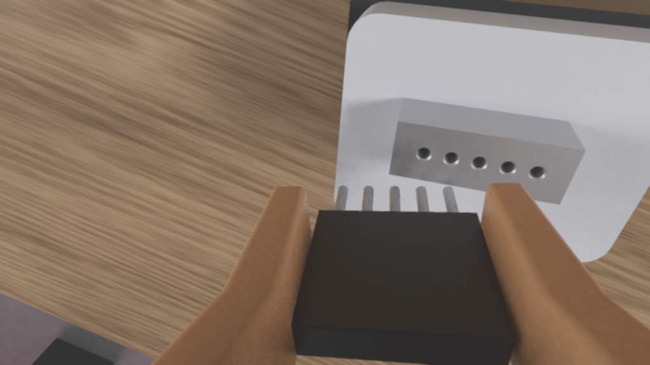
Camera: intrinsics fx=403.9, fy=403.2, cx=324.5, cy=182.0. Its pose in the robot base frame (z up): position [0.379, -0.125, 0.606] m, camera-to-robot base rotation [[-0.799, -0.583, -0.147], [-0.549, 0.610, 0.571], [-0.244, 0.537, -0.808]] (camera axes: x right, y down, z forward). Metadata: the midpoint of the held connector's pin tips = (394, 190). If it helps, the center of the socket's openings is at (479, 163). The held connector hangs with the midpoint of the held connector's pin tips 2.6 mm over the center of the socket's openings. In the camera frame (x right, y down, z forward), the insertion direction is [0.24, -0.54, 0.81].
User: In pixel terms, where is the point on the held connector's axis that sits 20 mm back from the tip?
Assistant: (396, 260)
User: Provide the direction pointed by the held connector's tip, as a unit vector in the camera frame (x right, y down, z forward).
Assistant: [0.13, -0.53, 0.84]
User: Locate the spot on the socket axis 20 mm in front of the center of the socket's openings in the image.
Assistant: (488, 231)
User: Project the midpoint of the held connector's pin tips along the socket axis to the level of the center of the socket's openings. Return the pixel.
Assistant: (395, 183)
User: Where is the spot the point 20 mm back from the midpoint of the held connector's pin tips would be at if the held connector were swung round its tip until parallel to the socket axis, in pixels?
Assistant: (381, 260)
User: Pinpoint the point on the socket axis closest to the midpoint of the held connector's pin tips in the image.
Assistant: (480, 170)
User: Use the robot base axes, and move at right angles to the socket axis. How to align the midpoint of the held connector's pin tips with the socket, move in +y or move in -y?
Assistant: -y
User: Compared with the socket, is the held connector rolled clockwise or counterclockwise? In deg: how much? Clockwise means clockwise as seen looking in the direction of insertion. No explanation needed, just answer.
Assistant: 8° counterclockwise
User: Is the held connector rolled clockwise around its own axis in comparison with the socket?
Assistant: No
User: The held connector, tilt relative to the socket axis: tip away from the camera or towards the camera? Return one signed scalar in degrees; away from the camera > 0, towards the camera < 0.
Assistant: 1
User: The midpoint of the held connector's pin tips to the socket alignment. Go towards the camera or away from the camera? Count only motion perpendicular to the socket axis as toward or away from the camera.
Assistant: Towards
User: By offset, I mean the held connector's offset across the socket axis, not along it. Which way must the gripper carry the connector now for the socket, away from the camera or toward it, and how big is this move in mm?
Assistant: Toward the camera, 5.1 mm.
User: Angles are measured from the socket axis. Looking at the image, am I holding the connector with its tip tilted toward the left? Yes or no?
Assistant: Yes
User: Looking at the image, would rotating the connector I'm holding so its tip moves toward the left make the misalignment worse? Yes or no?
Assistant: Yes
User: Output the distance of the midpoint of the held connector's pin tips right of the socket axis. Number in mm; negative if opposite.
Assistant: -15.4
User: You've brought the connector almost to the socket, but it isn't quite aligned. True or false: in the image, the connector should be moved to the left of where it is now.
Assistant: False
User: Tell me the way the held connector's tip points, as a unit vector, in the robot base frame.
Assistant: [0.08, 0.08, -0.99]
